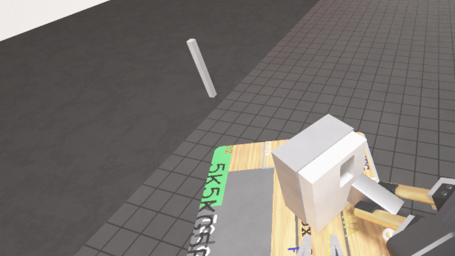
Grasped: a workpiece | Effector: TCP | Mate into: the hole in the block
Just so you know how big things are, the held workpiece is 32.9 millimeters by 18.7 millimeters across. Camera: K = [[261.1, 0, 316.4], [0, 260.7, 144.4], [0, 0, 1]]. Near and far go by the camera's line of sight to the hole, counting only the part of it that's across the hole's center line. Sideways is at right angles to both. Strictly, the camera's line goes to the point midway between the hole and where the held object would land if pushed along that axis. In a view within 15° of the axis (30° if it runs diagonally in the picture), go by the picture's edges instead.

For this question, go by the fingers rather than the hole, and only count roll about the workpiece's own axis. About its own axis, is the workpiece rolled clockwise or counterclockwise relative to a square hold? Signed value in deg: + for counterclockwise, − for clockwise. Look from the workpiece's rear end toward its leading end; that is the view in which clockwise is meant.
-1

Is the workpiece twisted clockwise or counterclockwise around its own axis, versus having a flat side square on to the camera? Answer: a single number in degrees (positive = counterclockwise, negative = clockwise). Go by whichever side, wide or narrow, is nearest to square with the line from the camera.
-29

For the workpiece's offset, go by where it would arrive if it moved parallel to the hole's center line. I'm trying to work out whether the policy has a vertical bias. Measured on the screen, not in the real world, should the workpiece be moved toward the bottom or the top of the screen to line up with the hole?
Top

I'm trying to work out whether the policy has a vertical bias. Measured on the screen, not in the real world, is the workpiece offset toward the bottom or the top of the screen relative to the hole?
Bottom

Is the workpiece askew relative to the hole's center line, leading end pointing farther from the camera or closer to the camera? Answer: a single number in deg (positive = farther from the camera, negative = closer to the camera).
-11

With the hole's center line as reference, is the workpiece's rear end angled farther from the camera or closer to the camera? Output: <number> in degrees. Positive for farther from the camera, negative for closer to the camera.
11

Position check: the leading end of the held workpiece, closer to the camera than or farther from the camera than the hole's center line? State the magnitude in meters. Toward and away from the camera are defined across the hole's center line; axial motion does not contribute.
Hard to tell from this view: probably between 0.006 m farther and 0.016 m farther. I'd look again from closer, or from another side.

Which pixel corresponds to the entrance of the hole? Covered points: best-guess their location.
(347, 171)

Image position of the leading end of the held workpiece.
(354, 187)

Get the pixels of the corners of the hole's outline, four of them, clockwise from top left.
(340, 166), (354, 154), (353, 176), (340, 188)

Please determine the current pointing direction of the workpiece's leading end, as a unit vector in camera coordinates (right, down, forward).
[-0.77, -0.52, 0.36]

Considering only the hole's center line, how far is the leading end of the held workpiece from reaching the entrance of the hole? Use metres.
0.011 m

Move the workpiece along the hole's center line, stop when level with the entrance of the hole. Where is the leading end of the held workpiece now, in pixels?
(346, 181)
